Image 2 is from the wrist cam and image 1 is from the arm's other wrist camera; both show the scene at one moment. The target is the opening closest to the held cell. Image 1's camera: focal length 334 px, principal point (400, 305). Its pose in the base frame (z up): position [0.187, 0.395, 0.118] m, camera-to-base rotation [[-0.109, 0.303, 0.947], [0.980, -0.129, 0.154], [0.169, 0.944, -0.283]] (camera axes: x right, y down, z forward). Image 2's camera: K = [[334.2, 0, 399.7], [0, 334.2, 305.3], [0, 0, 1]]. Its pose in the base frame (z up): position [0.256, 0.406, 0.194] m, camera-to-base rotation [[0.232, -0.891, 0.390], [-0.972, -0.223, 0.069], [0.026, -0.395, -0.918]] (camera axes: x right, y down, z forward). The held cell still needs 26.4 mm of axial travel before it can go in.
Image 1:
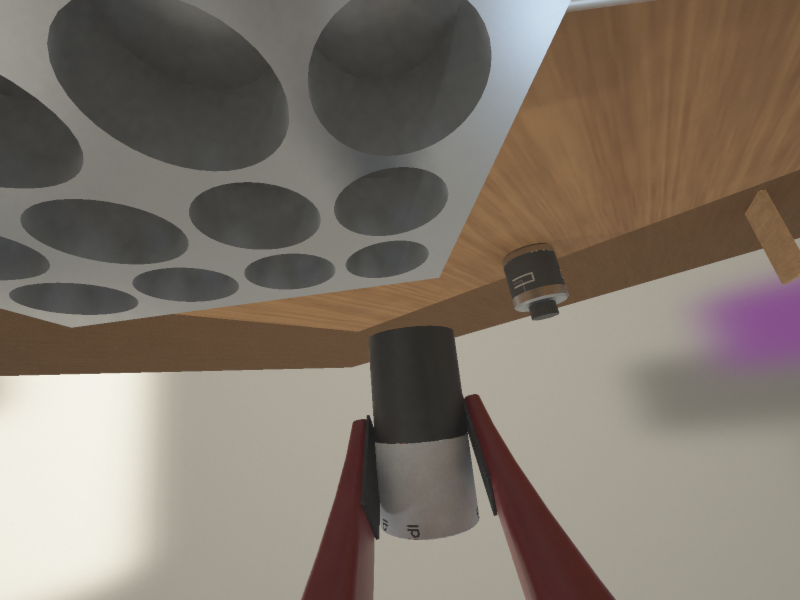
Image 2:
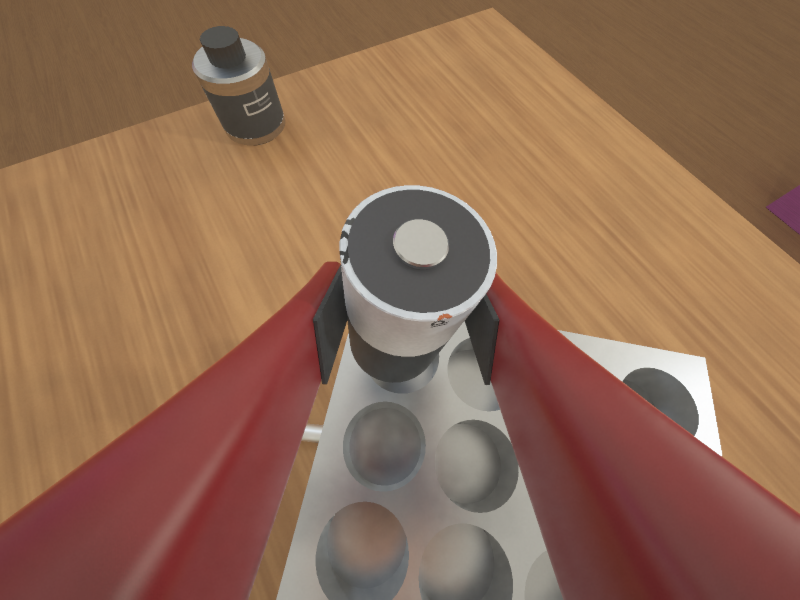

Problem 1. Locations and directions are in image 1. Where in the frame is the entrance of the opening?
(387, 261)
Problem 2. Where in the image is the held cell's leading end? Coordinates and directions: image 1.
(410, 334)
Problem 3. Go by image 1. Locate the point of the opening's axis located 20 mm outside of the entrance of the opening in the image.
(397, 318)
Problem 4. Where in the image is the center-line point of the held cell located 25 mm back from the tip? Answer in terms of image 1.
(419, 421)
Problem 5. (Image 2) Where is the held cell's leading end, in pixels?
(393, 339)
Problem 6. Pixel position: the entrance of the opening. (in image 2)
(401, 355)
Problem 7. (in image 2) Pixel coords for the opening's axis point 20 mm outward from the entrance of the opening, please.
(403, 339)
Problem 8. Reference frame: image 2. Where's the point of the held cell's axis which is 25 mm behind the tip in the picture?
(403, 306)
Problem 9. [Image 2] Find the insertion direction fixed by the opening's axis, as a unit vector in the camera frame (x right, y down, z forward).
[-0.03, 0.40, 0.92]
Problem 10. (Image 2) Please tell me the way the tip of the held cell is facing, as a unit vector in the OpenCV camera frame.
[-0.10, 0.39, 0.91]
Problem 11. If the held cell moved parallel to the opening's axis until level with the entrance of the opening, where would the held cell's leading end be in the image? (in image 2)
(393, 360)
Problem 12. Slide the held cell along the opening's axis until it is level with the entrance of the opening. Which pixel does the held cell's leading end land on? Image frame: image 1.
(396, 256)
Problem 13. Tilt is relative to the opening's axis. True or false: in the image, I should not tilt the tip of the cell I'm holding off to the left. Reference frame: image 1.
False
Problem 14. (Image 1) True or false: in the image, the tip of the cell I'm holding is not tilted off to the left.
True
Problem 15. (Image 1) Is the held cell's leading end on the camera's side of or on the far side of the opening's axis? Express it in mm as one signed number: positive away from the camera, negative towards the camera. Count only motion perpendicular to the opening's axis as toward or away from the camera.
-2.3
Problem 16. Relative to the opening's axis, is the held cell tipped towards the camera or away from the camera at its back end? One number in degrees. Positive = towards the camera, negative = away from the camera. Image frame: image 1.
0
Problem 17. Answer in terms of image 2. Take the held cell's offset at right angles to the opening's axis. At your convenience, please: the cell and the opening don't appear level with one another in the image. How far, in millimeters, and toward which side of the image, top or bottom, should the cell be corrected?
Toward the top, 2.0 mm
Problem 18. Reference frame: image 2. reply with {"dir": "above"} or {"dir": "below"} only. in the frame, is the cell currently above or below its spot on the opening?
{"dir": "below"}
